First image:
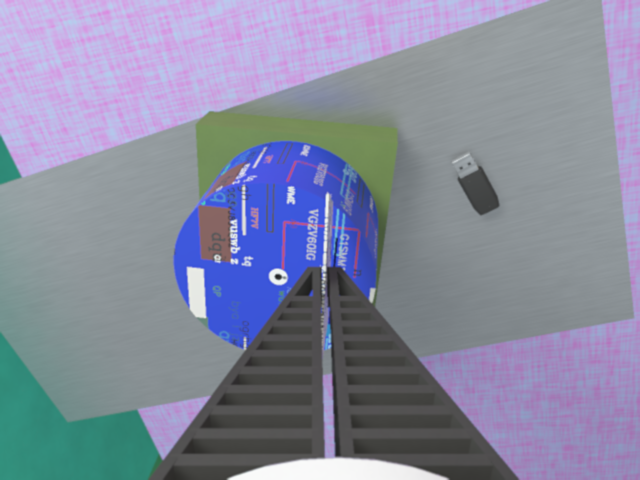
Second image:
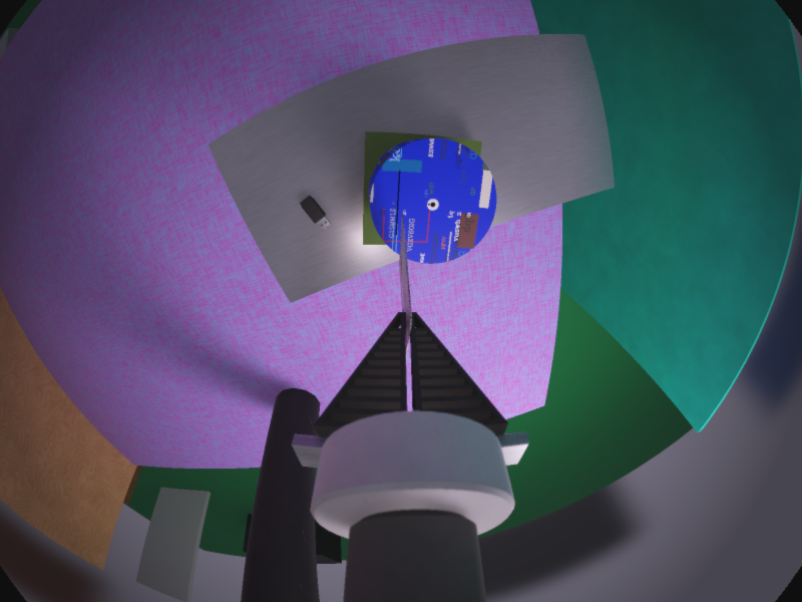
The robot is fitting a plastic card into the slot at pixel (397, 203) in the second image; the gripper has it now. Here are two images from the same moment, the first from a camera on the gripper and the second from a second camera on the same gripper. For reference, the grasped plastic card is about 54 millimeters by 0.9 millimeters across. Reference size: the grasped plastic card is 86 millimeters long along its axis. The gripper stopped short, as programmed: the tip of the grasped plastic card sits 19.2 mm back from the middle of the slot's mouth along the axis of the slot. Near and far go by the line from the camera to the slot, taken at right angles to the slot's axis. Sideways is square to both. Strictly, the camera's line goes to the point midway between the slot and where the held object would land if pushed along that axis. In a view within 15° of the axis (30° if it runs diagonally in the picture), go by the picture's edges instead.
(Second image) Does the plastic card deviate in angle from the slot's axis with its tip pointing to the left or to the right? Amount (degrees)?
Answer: 14° right

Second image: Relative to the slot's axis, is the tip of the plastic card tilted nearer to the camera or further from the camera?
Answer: nearer

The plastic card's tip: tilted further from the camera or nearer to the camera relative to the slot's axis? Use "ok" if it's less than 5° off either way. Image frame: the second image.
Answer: nearer

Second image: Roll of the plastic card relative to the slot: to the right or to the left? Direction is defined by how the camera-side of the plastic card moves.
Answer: left

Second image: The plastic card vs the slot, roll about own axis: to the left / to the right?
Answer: left

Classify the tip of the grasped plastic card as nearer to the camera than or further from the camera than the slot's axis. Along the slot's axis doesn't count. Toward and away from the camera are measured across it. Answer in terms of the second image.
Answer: further

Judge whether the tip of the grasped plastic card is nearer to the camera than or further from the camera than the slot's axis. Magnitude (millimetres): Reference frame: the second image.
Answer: 23 mm further

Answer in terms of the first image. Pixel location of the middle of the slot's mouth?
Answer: (332, 283)

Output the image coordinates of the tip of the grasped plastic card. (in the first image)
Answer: (329, 260)

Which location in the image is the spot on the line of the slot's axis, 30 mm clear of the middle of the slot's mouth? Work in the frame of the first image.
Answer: (327, 317)

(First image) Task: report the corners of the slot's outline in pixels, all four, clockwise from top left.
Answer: (335, 239), (337, 239), (330, 322), (328, 322)

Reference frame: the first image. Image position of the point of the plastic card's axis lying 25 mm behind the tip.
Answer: (328, 264)

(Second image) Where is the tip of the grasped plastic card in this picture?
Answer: (400, 240)

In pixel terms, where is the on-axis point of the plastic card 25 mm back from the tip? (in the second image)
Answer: (402, 264)

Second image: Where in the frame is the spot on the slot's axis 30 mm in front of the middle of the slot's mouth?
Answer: (402, 211)

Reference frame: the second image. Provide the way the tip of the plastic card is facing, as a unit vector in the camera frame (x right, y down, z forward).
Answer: [-0.05, -0.83, 0.55]

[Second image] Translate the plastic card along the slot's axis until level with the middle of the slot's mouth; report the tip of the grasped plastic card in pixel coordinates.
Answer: (398, 233)

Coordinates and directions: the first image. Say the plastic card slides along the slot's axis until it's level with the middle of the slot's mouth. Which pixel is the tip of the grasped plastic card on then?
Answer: (333, 240)
